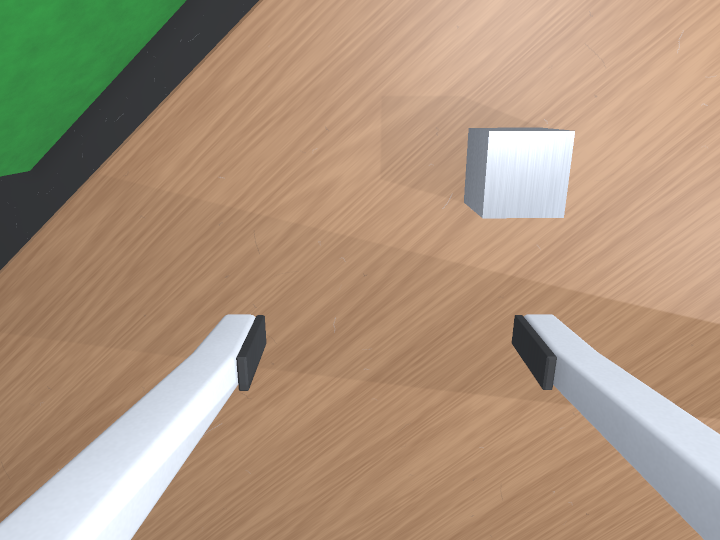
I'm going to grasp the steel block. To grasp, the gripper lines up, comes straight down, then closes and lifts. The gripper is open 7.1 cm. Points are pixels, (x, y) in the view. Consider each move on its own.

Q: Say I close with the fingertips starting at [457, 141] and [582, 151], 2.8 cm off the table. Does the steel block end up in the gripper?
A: Yes.

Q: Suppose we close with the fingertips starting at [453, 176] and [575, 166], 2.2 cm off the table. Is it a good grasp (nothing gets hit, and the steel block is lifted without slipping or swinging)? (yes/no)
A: yes

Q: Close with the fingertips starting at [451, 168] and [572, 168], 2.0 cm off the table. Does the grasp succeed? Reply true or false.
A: true
